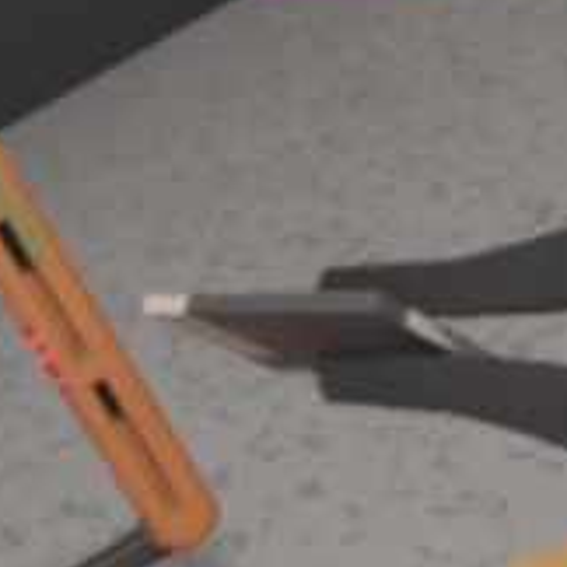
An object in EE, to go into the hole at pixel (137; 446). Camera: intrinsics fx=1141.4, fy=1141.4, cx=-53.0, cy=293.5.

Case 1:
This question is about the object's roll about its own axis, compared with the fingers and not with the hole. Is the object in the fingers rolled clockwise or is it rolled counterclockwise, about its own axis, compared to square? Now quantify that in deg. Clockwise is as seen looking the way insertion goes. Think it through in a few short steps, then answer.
Across its leading end, its midline runs from (210, 343) to (214, 327)
Square in the fingers, that would run from (212, 343) to (212, 326)
So it's rolled about 17° clockwise
Answer: Clockwise, 17°

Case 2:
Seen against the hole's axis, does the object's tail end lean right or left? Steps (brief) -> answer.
Leading end at (212, 335)
30 mm back along its center line: (431, 339)
If it were straight, that would be at (302, 396)
The difference has a component of 144.1 px right
At about 9.86 px/mm, that's 144.1 / 9.86 = 14.6 mm
Its tail end leans asin(14.6 / 30) = 29° that way, so its leading end points left
Answer: Right

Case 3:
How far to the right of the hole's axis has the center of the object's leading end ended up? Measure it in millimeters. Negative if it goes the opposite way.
1.4

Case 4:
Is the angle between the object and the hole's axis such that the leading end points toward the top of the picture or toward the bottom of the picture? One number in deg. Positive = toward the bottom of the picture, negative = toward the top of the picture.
9

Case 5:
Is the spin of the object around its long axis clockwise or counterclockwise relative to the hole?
Counterclockwise

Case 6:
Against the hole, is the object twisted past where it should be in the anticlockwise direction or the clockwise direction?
anticlockwise

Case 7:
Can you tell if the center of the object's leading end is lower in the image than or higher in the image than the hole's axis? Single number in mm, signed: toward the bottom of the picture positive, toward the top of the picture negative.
-23.8

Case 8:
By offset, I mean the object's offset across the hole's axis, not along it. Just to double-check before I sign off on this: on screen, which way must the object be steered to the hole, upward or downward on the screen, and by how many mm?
Downward, 23.8 mm
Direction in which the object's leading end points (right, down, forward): [-0.54, 0.02, 0.84]
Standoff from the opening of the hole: 31.7 mm
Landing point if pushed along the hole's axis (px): (150, 293)
